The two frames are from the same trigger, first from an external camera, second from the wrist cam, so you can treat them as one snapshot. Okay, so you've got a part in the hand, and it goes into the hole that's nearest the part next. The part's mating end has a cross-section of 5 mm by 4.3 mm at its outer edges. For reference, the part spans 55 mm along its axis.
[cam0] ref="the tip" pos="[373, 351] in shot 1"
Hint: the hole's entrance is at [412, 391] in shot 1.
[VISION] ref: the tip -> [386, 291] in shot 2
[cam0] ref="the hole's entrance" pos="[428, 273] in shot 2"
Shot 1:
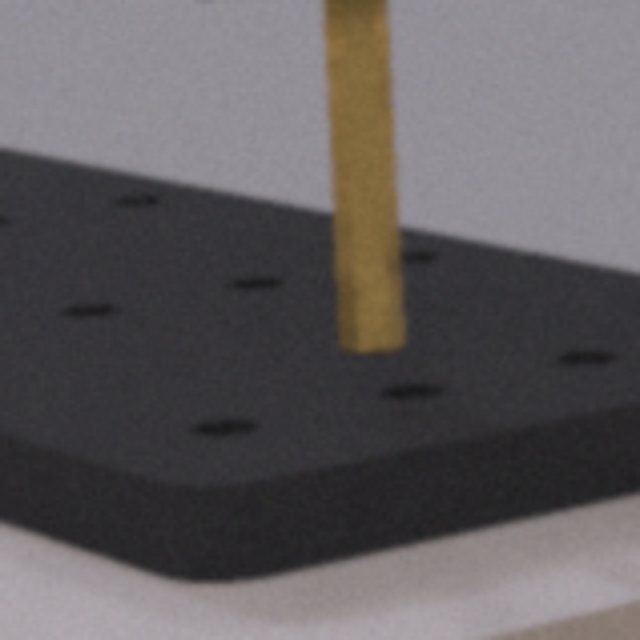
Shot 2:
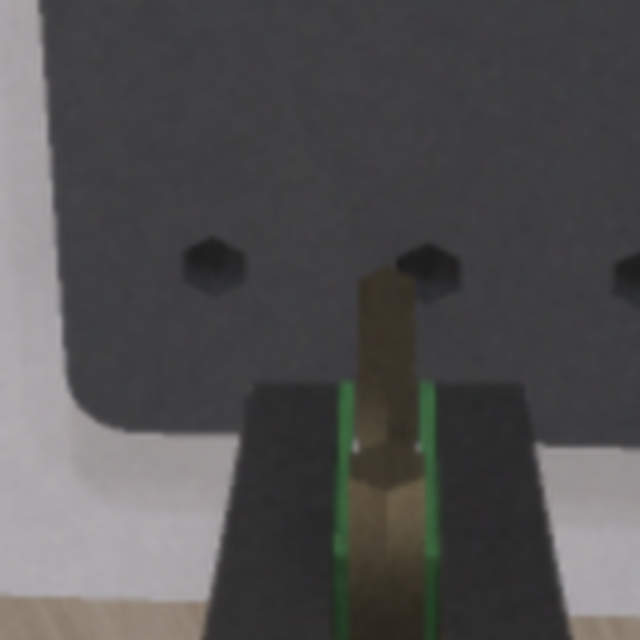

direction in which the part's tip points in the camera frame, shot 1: [0.04, 1.00, 0.05]
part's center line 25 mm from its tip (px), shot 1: [357, 30]

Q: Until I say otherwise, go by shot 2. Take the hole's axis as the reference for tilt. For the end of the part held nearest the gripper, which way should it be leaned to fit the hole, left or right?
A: left
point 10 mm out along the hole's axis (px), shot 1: [407, 266]
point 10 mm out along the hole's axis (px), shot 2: [423, 348]
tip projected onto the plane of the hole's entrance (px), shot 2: [389, 265]
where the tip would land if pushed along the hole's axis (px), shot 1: [374, 396]

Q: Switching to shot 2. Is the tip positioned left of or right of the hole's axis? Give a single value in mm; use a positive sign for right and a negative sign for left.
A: -3

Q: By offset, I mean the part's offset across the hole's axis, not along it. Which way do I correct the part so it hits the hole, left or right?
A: right

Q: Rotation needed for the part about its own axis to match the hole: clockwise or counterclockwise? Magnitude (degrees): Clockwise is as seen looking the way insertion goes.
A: 0°

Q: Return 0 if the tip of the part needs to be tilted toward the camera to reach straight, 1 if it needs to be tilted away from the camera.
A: 0

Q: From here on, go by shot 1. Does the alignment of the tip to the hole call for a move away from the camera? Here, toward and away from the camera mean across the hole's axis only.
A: yes

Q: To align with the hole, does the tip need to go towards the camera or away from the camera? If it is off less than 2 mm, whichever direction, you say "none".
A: none
